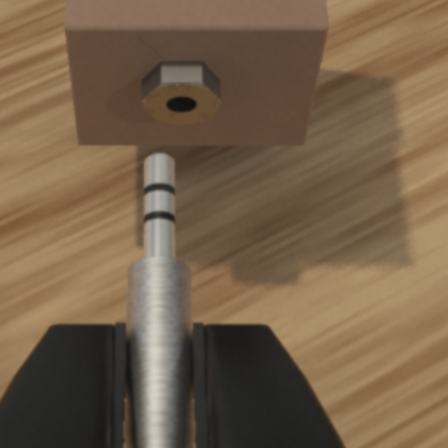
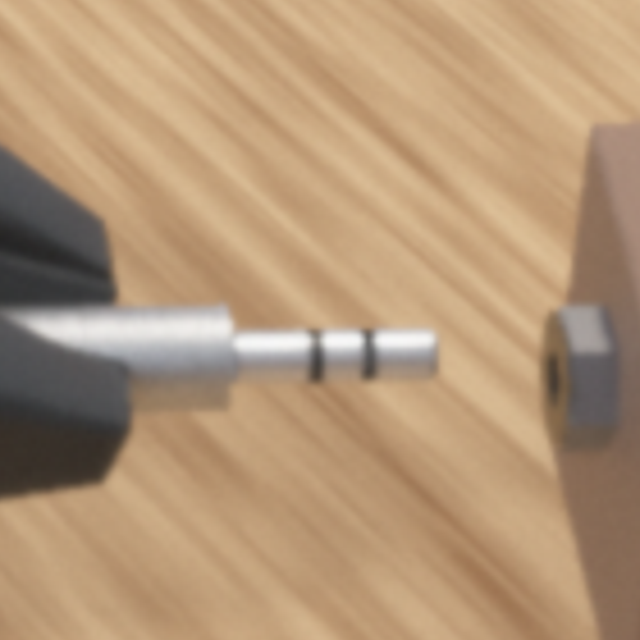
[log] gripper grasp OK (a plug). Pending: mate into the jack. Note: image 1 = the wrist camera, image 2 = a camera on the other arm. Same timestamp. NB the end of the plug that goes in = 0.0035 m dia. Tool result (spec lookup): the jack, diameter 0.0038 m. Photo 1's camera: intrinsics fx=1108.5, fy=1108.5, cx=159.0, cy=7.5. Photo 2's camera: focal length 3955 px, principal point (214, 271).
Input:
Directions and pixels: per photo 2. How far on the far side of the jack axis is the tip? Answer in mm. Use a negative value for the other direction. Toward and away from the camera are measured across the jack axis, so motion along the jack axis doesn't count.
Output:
2

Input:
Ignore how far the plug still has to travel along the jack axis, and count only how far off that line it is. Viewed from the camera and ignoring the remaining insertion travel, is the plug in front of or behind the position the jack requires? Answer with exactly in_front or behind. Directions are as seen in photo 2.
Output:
behind

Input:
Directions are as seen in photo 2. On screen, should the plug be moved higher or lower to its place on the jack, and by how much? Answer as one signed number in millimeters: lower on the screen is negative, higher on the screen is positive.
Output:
-2 mm

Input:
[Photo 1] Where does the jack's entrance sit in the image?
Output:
(181, 104)

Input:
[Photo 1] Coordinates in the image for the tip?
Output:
(159, 157)

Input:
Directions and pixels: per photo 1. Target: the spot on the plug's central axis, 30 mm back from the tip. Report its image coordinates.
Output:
(159, 419)

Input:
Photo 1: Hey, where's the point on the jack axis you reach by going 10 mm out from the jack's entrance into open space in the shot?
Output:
(182, 177)

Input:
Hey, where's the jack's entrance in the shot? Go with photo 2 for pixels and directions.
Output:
(554, 379)

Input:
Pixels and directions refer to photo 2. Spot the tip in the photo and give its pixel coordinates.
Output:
(436, 354)

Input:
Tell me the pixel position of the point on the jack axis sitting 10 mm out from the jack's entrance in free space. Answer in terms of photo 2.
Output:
(404, 382)

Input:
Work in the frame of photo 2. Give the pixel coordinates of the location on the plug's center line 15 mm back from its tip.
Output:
(211, 358)

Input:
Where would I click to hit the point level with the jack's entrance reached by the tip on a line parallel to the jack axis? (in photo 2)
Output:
(548, 352)

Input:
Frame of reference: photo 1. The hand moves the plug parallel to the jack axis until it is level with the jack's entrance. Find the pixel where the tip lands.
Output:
(159, 103)

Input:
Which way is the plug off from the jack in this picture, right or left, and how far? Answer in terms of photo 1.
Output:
Left, 3 mm

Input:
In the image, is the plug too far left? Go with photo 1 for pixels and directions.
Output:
Yes
